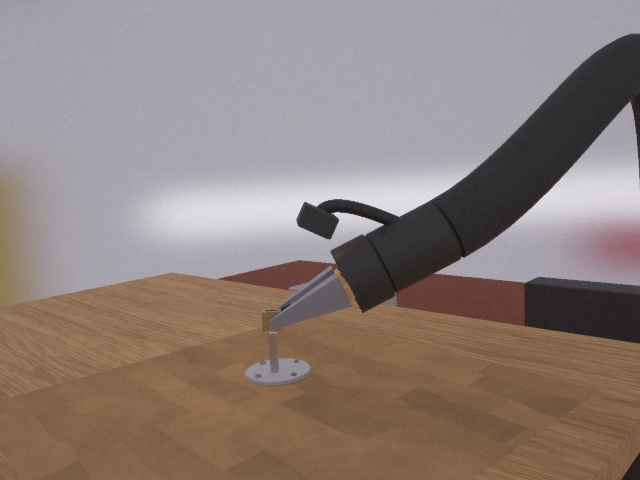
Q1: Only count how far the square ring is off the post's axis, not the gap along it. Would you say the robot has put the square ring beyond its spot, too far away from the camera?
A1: No
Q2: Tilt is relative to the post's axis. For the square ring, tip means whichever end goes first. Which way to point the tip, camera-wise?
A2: Away from the camera.
